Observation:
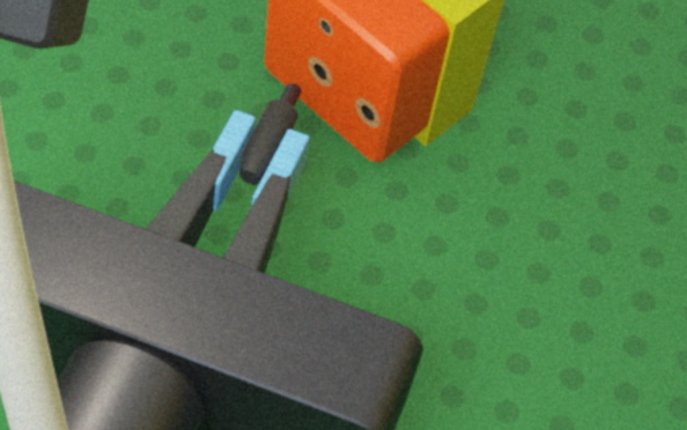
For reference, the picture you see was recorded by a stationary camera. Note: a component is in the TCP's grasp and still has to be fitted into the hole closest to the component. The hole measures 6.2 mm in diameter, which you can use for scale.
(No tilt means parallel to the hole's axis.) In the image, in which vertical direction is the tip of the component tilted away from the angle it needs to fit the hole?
Up
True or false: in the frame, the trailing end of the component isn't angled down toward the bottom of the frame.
False
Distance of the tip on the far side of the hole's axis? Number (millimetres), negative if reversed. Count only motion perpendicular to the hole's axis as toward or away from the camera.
3
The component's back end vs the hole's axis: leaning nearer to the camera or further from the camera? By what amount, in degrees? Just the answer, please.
13 degrees nearer
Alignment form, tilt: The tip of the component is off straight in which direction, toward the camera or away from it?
The tip is off straight by 13° away from the camera.
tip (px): (294,87)
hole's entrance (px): (320,71)
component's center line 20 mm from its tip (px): (272,131)
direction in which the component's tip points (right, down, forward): [0.38, -0.81, 0.45]
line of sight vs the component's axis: 53 degrees
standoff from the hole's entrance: 10 mm
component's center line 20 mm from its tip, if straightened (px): (250,119)
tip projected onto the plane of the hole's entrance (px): (315,71)
